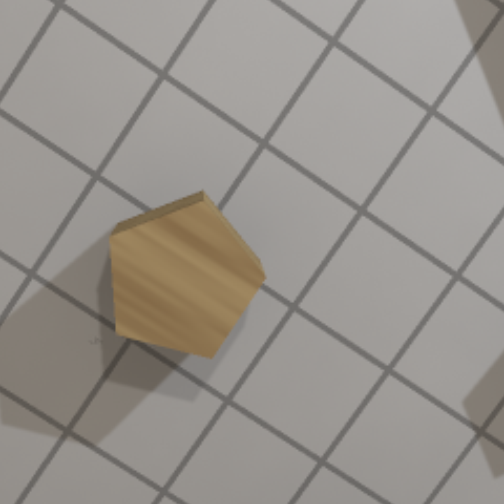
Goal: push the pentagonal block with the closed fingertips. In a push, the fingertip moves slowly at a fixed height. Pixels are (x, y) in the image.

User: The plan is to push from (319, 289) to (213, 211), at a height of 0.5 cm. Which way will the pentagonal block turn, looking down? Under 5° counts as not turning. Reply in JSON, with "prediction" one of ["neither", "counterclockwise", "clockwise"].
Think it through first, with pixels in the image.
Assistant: In the image, it goes mostly left.
The center of mass is at (182, 273). Projected to the push's height, it's at (182, 266).
The push's line passes above the center of mass.
Pushing left, above the center of mass, turns it counterclockwise.
Answer: {"prediction": "counterclockwise"}
